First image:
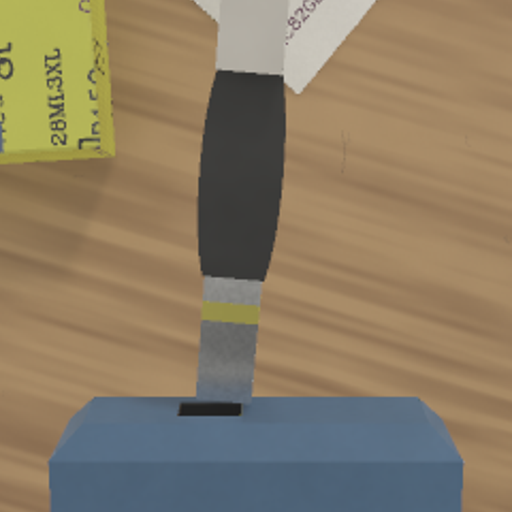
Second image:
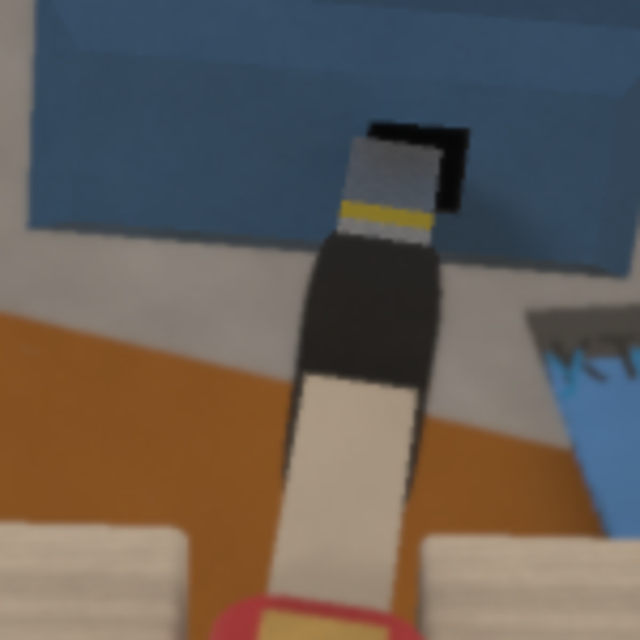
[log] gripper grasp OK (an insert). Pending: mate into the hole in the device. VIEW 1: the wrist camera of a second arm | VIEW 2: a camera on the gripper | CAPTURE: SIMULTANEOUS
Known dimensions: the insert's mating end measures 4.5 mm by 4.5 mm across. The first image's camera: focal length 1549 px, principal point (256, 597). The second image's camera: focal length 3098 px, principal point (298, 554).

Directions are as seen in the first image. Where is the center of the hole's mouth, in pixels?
(210, 408)
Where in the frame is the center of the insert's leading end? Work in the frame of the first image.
(224, 395)
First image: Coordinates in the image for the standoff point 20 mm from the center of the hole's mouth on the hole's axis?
(208, 157)
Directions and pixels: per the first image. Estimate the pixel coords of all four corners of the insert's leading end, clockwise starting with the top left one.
(198, 386), (252, 391), (251, 404), (195, 399)
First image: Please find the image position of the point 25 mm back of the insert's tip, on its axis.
(250, 76)
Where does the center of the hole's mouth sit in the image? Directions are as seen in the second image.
(414, 168)
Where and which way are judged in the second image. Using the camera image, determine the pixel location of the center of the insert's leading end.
(392, 178)
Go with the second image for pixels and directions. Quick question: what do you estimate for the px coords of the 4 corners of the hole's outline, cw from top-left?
(371, 123), (468, 131), (456, 212), (361, 204)
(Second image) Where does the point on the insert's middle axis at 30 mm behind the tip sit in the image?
(339, 531)
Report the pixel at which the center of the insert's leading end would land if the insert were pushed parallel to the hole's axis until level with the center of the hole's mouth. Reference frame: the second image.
(392, 166)
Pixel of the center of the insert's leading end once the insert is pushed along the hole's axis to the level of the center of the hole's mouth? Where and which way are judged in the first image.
(224, 408)
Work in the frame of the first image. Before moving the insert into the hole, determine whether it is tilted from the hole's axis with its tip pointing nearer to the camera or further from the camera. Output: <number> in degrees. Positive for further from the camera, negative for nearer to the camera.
+2
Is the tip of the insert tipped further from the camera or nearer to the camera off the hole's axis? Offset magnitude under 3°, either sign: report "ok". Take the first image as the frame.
ok
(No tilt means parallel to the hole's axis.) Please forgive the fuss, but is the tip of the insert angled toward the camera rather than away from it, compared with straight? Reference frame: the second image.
No
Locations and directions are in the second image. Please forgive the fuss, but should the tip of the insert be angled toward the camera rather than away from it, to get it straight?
Yes
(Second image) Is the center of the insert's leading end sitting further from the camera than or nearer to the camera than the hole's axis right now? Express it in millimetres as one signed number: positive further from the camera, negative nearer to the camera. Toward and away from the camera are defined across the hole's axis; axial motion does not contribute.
-0.1
